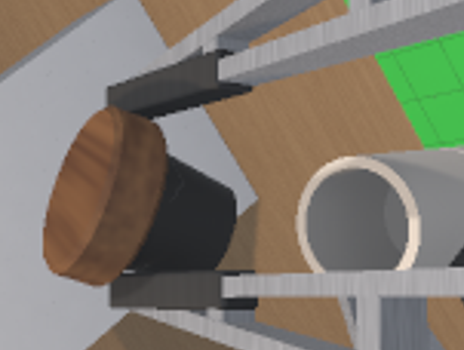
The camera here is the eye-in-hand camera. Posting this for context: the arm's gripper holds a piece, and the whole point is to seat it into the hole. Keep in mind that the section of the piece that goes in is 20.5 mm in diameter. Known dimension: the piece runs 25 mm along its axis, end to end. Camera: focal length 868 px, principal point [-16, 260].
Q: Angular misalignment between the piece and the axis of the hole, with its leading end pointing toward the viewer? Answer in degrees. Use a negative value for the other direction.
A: +15
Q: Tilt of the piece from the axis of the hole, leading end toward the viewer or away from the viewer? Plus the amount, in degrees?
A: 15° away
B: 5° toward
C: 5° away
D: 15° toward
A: D
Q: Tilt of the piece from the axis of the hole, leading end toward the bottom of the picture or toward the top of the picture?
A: down
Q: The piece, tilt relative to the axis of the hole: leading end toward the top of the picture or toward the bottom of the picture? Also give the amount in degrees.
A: down, 25°
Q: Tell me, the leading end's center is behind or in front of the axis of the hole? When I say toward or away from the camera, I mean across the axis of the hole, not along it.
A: behind
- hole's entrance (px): [354, 227]
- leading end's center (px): [208, 234]
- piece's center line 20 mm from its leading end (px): [101, 197]
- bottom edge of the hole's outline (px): [363, 285]
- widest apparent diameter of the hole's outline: 119 px
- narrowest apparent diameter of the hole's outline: 102 px
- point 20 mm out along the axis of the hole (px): [276, 239]
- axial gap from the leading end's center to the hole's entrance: 29 mm
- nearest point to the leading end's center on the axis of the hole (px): [238, 245]
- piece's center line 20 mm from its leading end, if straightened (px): [115, 247]
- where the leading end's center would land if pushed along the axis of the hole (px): [322, 217]
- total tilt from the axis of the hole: 29°
